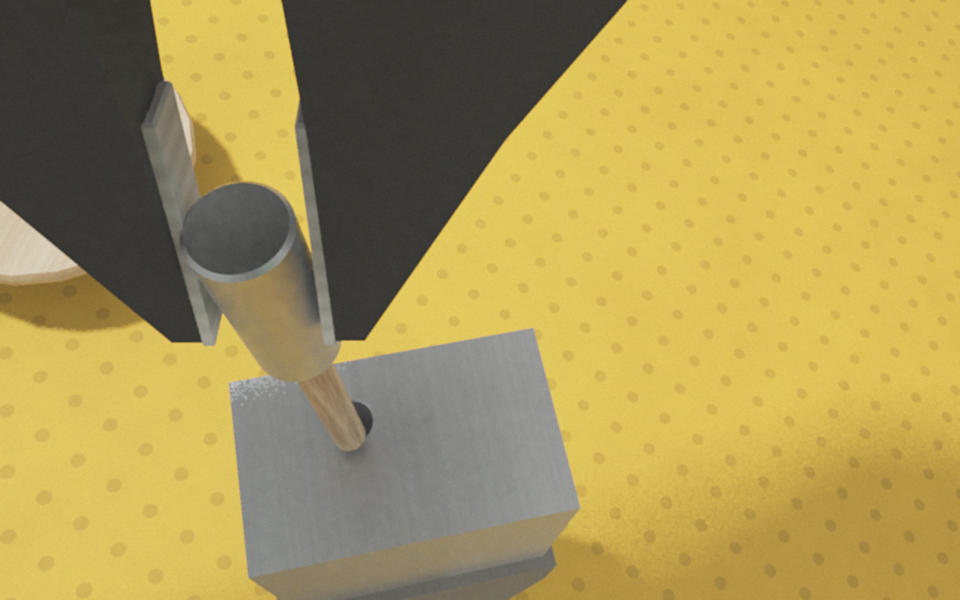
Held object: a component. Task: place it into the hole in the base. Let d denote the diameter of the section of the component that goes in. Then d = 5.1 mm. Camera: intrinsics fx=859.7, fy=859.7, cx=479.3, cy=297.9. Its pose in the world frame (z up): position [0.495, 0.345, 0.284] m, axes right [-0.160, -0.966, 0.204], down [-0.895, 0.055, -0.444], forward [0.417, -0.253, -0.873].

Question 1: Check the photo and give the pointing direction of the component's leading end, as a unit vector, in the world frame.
[0.00, -0.22, -0.98]
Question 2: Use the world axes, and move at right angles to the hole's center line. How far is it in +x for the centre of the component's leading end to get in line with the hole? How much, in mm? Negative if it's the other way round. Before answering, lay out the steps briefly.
Move right ≈ 1.0 mm, along [0.17, -0.97, 0.15]
Move away from the camera ≈ 3.1 mm, along [0.99, 0.17, -0.02]
x: 1.0 × 0.17 + 3.1 × 0.99 = 3.2 mm
So: 3.2
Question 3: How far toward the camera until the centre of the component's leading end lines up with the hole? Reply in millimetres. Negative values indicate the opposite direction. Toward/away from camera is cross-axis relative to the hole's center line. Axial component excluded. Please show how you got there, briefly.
Leading end at (350, 436), hole at (352, 420)
Gap along the axis ≈ 2.3 mm
Pushed straight in, it lands at (351, 440)
Its miss has a component of 18.5 px toward the camera
Scale that way ≈ 5.91 px/mm
Offset = 18.5 / 5.91 = 3.1 mm
So: -3.1
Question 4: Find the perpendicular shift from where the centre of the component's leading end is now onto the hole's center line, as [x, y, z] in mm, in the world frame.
[3.3, -0.4, 0.1]
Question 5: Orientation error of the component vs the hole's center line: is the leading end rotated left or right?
right
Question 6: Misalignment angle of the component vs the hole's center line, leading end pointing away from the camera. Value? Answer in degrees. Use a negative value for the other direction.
-1
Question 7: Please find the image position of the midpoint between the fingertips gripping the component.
(273, 322)
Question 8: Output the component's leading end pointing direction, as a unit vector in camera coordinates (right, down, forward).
[0.01, 0.42, 0.91]
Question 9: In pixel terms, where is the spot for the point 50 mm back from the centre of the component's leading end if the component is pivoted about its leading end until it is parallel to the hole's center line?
(310, 306)
